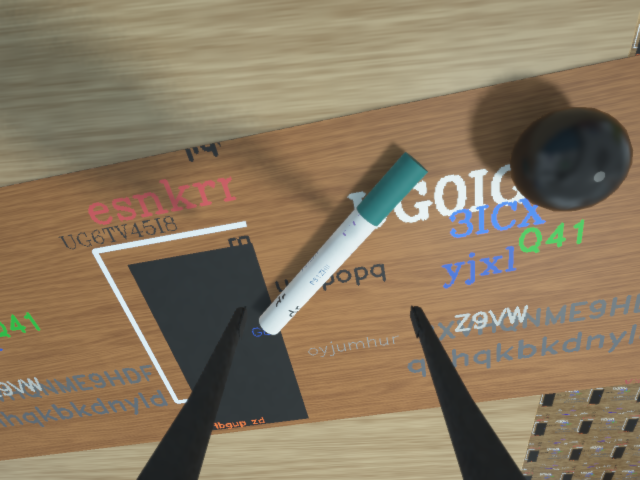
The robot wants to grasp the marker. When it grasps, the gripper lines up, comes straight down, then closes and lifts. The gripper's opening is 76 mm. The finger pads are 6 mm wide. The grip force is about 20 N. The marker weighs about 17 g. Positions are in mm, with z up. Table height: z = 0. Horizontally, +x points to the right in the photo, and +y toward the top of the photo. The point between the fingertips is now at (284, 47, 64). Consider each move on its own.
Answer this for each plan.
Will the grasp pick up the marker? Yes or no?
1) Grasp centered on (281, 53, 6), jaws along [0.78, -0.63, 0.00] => Yes
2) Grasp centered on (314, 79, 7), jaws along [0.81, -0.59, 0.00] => Yes
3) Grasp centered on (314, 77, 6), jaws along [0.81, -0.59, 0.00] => Yes
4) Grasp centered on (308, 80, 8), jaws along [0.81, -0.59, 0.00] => Yes
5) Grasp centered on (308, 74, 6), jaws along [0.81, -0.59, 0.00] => Yes
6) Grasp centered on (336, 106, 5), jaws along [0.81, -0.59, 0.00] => No
